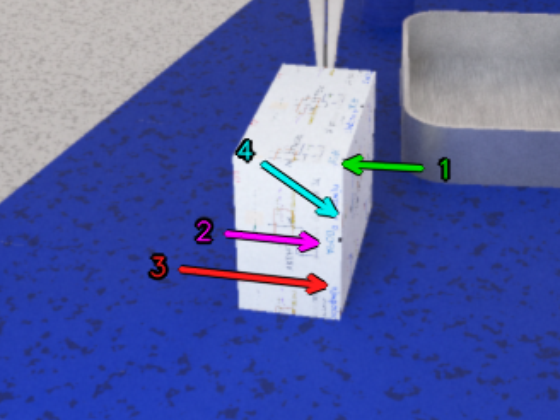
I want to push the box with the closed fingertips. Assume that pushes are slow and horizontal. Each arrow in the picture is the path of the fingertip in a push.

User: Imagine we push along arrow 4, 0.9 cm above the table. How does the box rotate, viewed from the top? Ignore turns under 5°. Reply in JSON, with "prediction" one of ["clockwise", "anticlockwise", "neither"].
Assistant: {"prediction": "clockwise"}
